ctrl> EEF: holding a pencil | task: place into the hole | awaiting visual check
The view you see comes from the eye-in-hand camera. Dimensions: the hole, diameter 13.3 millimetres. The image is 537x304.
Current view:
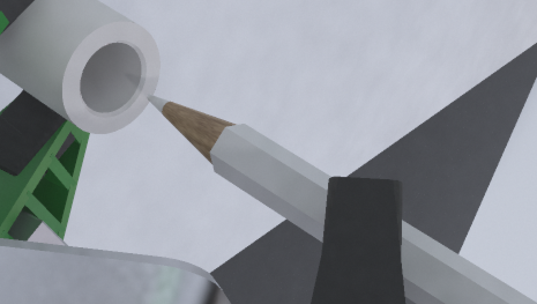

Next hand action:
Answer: It's lined up and straight, so slide it straight in.
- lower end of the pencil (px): (148, 96)
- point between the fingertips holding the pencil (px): (363, 217)
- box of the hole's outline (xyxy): [82, 44, 143, 114]
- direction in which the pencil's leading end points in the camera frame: [-0.80, -0.53, 0.28]
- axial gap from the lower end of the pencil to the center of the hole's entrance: 9.2 mm
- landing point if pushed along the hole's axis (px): (112, 73)
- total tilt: 0°
